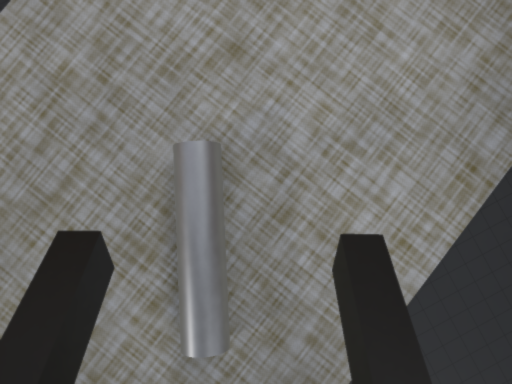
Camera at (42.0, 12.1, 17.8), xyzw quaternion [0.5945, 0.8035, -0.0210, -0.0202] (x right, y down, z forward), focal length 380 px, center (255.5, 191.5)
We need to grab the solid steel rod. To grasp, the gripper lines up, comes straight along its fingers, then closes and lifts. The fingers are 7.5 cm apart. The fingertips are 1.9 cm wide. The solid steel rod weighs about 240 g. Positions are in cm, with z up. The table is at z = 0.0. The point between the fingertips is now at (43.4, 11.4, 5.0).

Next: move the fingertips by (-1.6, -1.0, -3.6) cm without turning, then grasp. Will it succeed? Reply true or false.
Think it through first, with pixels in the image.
Open fingertips: (130, 196) and (304, 198)
Their height above the table: 1.4 cm
Way in: clear.
The fingers overlap it by 1.9 cm from their tips.
Width at the pads: 2.0 cm
Once gripped, the pads press on it head-on.
Weight: about 240 g
Center of mass: (201, 245)
The pads can hold that.
Answer: true
